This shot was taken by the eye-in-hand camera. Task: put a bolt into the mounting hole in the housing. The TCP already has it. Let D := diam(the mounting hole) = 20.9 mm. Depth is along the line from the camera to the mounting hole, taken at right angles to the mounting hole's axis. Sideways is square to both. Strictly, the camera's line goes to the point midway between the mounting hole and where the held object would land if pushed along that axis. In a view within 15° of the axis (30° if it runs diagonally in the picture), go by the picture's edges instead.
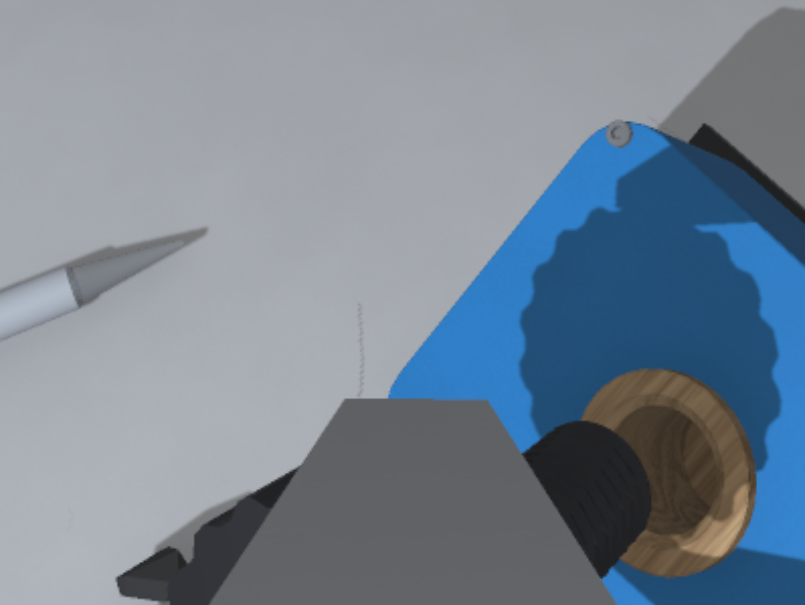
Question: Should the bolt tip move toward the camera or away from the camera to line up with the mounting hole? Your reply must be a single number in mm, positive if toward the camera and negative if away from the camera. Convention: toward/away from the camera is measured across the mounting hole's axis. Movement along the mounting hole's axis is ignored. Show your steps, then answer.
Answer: Leading end at [593, 482], mounting hole at [655, 469]
Gap along the axis ≈ 24.8 mm
Pushed straight in, it lands at [661, 473]
Its miss has a component of 5.2 px toward the camera
Scale that way ≈ 5.23 px/mm
Offset = 5.2 / 5.23 = 1.0 mm
Answer: -1.0

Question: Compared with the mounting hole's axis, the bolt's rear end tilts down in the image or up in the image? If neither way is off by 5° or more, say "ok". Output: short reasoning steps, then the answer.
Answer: Leading end at [593, 482]
10 mm back along its center line: [566, 508]
If it were straight, that would be at [561, 486]
The difference has a component of 22.0 px down in the image
At about 7.5 px/mm, that's 22.0 / 7.5 = 2.9 mm
Its rear end leans asin(2.9 / 10) = 17° that way, so its leading end points up in the image
Answer: down
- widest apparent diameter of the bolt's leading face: 127 px
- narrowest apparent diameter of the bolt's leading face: 97 px
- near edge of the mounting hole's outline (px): [710, 462]
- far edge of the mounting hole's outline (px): [602, 476]
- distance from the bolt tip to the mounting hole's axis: 1.2 mm
